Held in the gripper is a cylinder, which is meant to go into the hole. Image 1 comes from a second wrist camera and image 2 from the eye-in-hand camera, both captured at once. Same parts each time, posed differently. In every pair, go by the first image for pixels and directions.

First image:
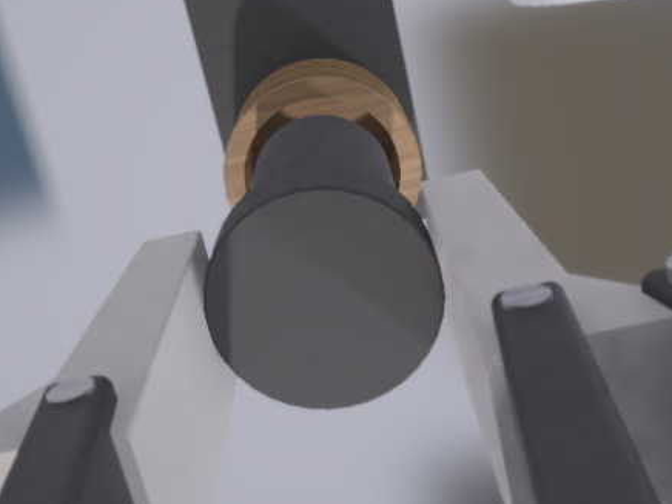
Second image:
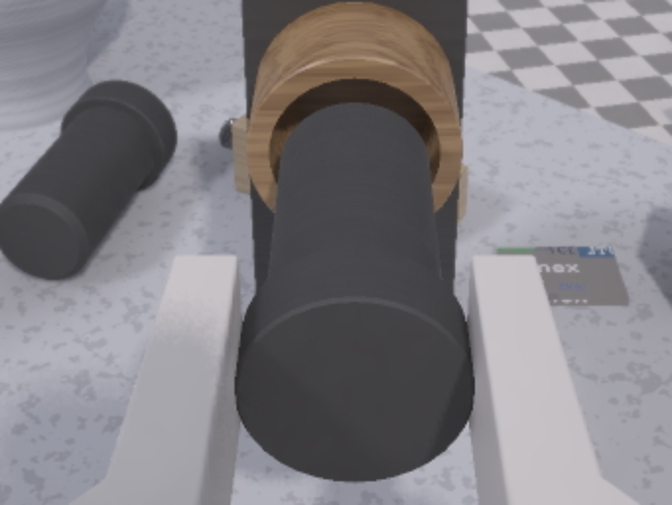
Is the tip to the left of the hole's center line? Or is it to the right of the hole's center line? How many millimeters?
0.0 mm

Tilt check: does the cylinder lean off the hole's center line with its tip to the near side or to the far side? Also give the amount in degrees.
0°
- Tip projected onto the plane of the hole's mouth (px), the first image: (322, 175)

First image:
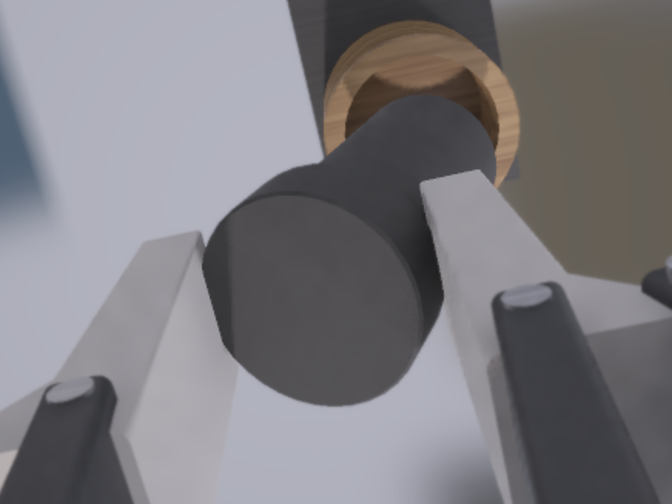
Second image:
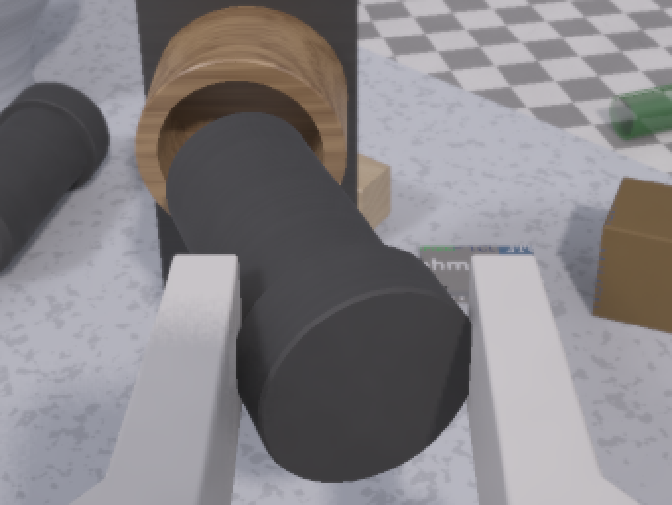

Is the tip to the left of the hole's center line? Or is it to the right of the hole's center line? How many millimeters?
Right, 0.3 mm

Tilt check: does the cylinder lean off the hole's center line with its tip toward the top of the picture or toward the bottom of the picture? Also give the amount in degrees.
Up, 5°
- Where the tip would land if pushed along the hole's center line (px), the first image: (422, 145)

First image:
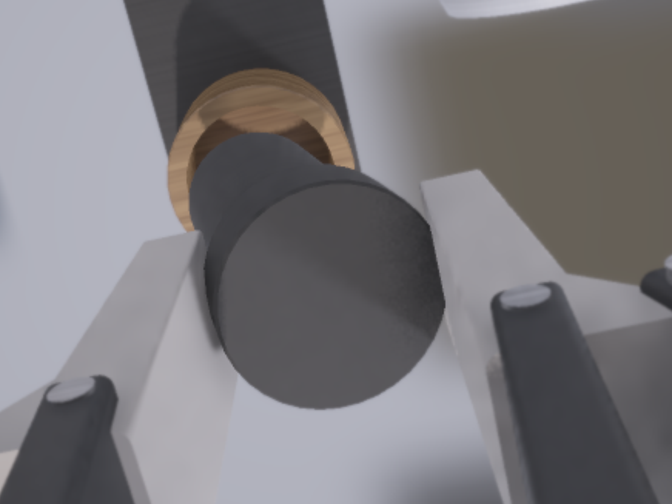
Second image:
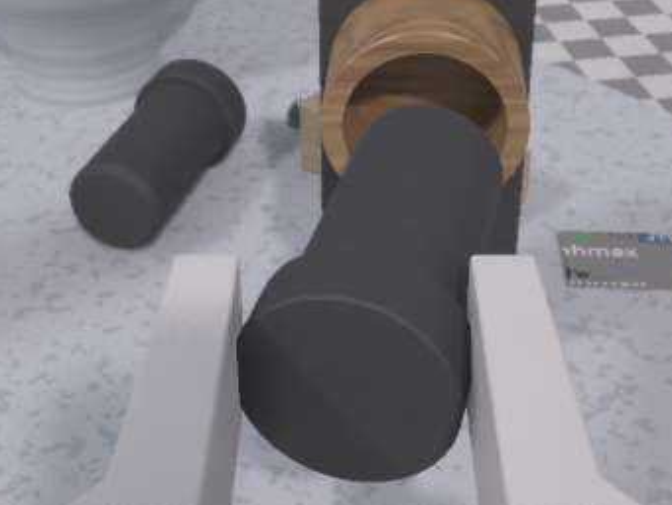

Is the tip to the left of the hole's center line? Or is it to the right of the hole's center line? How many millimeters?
Left, 1.1 mm

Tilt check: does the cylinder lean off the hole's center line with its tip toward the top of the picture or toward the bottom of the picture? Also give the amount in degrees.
Down, 3°
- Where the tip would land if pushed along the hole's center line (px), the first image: (256, 180)

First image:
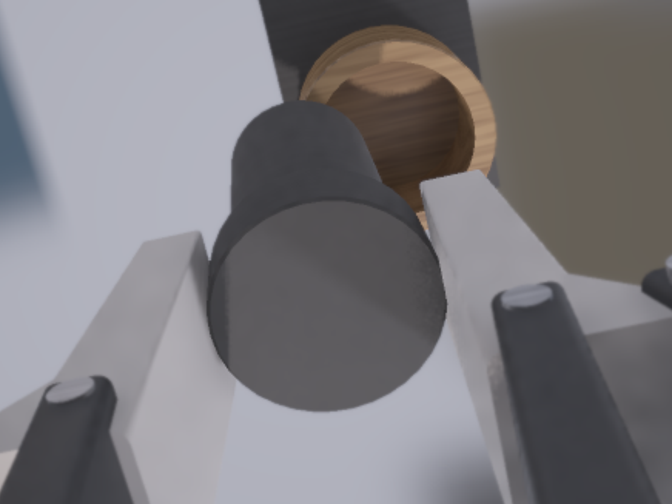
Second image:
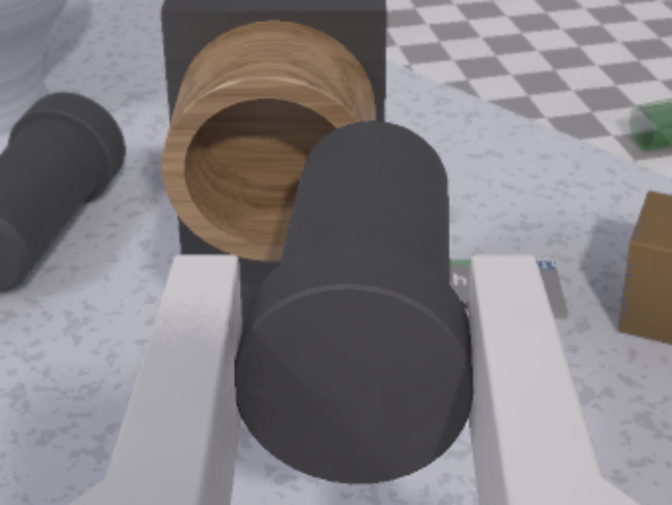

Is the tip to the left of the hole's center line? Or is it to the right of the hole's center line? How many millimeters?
Left, 19.3 mm

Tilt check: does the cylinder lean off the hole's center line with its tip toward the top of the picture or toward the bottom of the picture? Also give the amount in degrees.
Up, 4°
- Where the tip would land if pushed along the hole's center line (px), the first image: (300, 160)

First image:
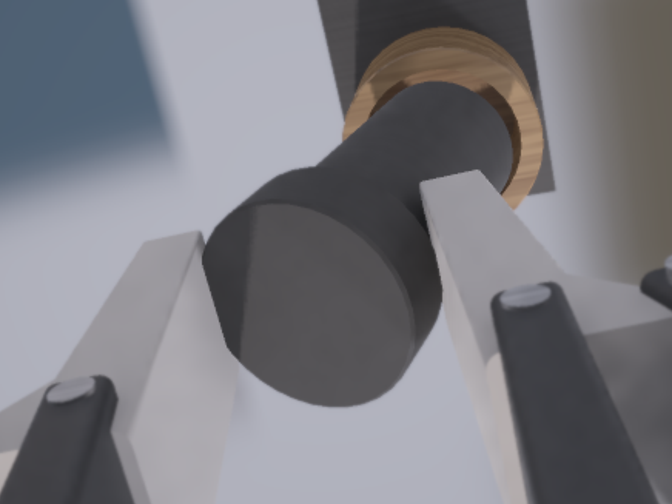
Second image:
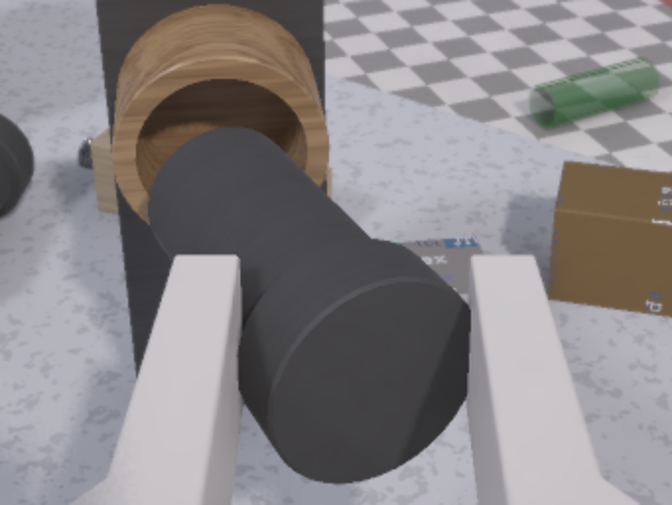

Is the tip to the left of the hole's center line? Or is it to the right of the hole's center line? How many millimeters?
Right, 0.9 mm

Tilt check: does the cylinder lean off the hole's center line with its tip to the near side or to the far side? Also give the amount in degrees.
Near side, 7°
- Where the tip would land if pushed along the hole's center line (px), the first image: (445, 133)
